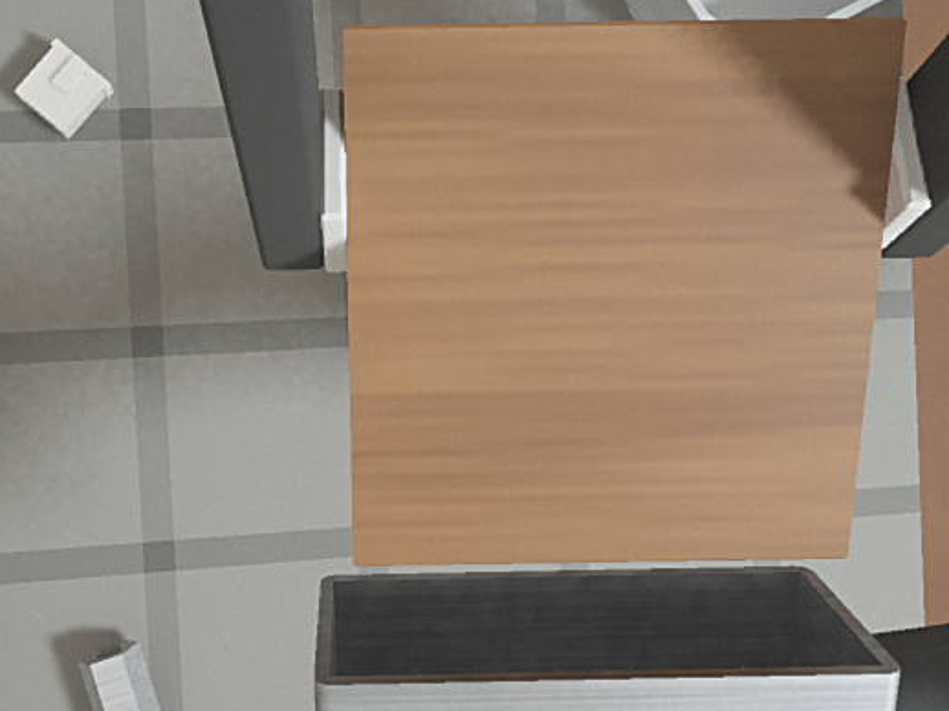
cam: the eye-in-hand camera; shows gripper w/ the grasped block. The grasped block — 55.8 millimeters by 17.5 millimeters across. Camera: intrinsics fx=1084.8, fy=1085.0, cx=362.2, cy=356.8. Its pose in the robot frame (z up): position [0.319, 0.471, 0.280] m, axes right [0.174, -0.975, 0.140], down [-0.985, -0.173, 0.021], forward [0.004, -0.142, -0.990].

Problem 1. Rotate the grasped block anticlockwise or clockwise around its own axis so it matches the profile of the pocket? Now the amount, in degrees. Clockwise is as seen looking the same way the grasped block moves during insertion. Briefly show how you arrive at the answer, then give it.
Across its leading end, its midline runs from [353, 535] to [815, 528]
Matched to the pocket, that would run from [353, 535] to [815, 528]
So it's rolled about 0°
=> 0 degrees
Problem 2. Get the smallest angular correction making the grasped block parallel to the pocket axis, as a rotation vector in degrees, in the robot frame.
[0, 0, 0]
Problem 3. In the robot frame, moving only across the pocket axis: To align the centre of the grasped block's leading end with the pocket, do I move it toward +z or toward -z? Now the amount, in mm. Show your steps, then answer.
Move to the right ≈ 0.5 mm, along [0.13, -0.93, 0.34]
Move further from the camera ≈ -2.2 mm, along [0.29, -0.29, -0.91]
z: 0.5 × 0.34 + -2.2 × -0.91 = 2.2 mm
=> +z, 2.2 mm
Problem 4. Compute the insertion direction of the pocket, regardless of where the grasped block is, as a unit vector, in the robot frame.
[-0.95, -0.22, -0.23]
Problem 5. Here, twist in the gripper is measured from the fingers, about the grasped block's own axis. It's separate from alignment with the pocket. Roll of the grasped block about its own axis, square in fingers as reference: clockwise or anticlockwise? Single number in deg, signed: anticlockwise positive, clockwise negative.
0
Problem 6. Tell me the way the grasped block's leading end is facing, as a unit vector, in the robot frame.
[-0.95, -0.22, -0.23]
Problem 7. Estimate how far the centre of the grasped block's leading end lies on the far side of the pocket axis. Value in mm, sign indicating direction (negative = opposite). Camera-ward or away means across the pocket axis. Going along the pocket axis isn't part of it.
2.2
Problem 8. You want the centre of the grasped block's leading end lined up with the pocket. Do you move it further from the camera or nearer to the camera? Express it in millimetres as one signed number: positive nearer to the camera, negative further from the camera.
2.2
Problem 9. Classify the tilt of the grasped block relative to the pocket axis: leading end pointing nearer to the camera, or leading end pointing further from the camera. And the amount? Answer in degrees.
0 degrees
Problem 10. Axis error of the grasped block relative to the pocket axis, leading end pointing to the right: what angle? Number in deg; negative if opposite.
0
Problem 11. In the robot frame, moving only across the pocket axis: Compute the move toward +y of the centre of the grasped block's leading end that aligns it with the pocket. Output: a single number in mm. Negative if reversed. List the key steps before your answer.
Move to the right ≈ 0.5 mm, along [0.13, -0.93, 0.34]
Move further from the camera ≈ -2.2 mm, along [0.29, -0.29, -0.91]
y: 0.5 × -0.93 + -2.2 × -0.29 = 0.2 mm
=> 0.2
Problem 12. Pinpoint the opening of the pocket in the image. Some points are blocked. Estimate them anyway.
[585, 619]
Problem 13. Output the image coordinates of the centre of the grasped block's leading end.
[584, 531]
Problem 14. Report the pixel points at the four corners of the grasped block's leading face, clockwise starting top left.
[353, 507], [787, 500], [847, 560], [352, 568]
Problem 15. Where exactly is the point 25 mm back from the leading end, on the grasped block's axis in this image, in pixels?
[592, 330]
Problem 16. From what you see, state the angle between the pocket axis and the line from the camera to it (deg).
62 degrees
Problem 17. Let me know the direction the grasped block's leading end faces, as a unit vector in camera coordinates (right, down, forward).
[0.01, 0.97, 0.26]
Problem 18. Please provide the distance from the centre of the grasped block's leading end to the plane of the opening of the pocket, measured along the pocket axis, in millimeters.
10.5 mm
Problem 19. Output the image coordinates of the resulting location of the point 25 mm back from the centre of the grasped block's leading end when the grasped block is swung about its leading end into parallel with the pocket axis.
[592, 330]
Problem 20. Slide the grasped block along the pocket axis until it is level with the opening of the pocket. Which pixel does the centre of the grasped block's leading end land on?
[581, 610]
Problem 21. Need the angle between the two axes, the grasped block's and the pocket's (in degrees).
0 degrees
